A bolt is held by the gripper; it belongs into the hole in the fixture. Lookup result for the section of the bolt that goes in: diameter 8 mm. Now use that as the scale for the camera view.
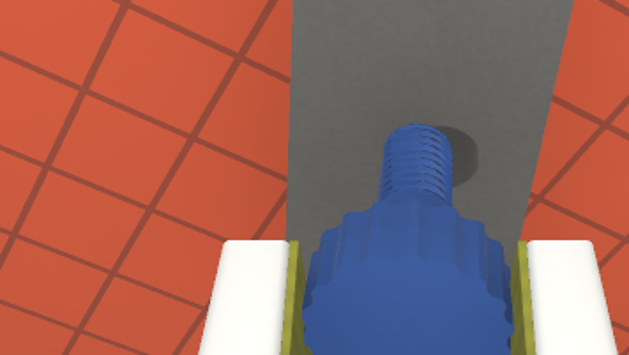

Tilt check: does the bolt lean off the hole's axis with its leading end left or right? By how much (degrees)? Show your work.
Leading end at (417, 150)
20 mm back along its center line: (409, 276)
If it were straight, that would be at (415, 282)
The difference has a component of 5.2 px left
At about 10.42 px/mm, that's 5.2 / 10.42 = 0.5 mm
Its back end leans asin(0.5 / 20) = 1° that way, so its leading end points right
Answer: right, 1 degree

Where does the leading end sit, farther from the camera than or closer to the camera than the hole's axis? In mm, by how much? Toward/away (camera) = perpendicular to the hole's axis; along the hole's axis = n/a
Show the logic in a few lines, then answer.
Leading end at (417, 150), hole at (439, 158)
Gap along the axis ≈ 0.3 mm
Pushed straight in, it lands at (417, 148)
Its miss has a component of 9.9 px closer to the camera
Scale that way ≈ 6.77 px/mm
Offset = 9.9 / 6.77 = 1.5 mm
Answer: closer, 1.5 mm

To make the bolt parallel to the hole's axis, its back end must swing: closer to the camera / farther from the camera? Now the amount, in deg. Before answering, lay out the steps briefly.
If it were straight, the bolt would be seen about 39° from end-on
It's seen about 37° from end-on
Its back end leans 39 - 37 = 2° closer to the camera, so its leading end points farther from the camera
Answer: farther, 2 degrees
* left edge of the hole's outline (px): (397, 158)
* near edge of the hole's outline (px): (439, 126)
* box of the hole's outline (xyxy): [398, 126, 480, 189]
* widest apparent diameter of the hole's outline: 82 px
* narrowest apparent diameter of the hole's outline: 63 px
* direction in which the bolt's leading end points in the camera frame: [0.05, -0.54, 0.84]
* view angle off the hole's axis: 40 degrees
